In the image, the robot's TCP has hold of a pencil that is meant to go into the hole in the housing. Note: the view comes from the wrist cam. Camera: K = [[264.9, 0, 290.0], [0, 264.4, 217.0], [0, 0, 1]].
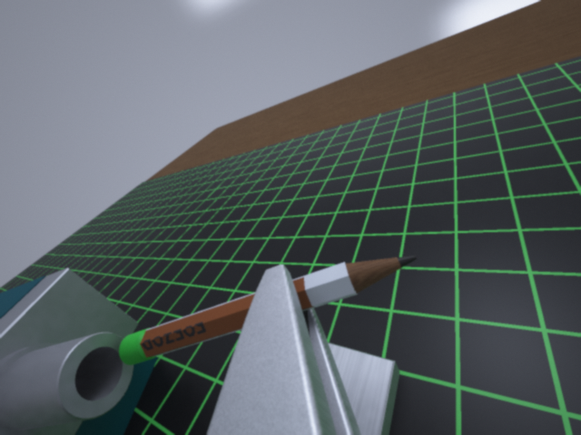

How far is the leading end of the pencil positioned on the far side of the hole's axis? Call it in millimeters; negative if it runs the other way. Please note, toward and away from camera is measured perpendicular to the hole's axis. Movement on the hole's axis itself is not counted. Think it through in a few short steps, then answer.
Leading end at (130, 349), hole at (100, 372)
Gap along the axis ≈ 2.7 mm
Pushed straight in, it lands at (125, 351)
Its miss has a component of 24.7 px to the far side
Scale that way ≈ 2.68 px/mm
Offset = 24.7 / 2.68 = 9.2 mm
So: +9.2

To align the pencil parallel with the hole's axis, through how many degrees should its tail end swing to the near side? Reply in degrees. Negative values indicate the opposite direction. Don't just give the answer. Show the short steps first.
If it were straight, the pencil would be seen about 40° from end-on
It's seen about 41° from end-on
Its tail end leans 41 - 40 = 1° to the far side, so its leading end points to the near side
So: +1
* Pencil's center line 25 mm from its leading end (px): (183, 332)
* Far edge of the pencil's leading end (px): (140, 347)
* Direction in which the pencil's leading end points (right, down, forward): [-0.90, 0.36, 0.23]
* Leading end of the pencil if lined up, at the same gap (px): (106, 371)
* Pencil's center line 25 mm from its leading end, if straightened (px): (182, 337)
